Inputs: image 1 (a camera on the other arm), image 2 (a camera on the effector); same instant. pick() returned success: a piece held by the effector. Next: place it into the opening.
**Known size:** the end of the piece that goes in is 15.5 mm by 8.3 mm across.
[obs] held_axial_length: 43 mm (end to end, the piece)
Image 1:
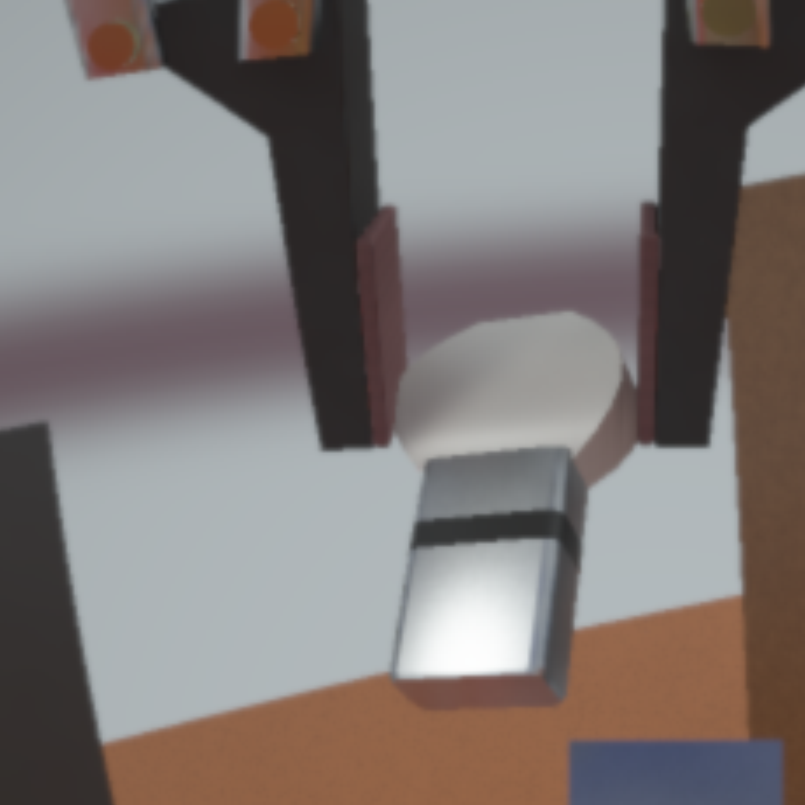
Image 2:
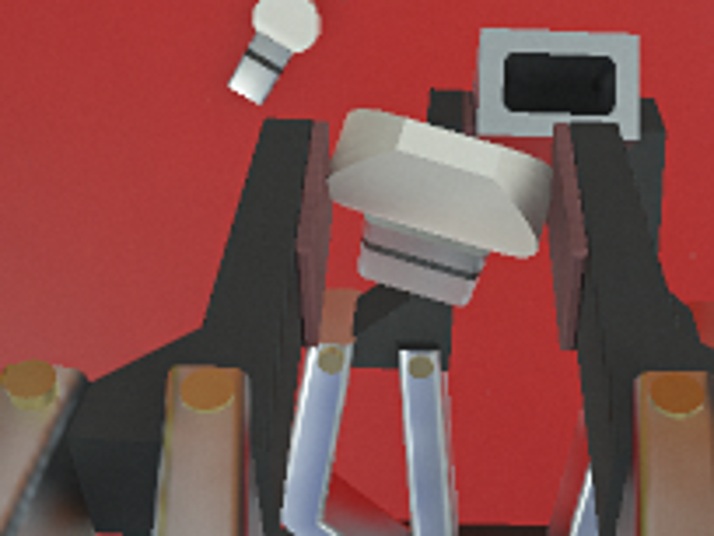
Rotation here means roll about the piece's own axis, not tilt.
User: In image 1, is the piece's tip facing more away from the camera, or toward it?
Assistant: toward
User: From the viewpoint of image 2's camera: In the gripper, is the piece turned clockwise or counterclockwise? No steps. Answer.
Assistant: clockwise
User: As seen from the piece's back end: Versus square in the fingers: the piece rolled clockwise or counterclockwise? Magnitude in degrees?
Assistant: clockwise, 15.6 deg
